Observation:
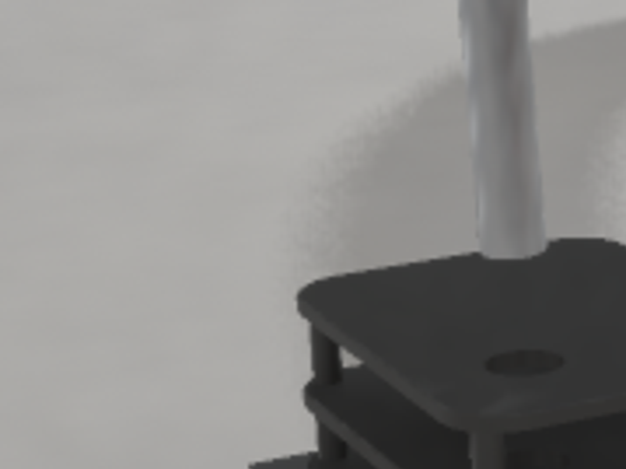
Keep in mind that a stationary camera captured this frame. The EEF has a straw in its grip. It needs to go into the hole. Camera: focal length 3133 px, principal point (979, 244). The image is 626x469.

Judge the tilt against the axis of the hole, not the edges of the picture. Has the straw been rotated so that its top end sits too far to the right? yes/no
no

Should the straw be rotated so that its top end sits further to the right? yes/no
yes

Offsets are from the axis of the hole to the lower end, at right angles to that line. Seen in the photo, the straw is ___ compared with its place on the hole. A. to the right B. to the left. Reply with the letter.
B

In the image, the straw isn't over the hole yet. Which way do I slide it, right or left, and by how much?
Right, 0.8 mm

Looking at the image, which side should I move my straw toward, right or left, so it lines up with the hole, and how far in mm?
Right, 0.8 mm
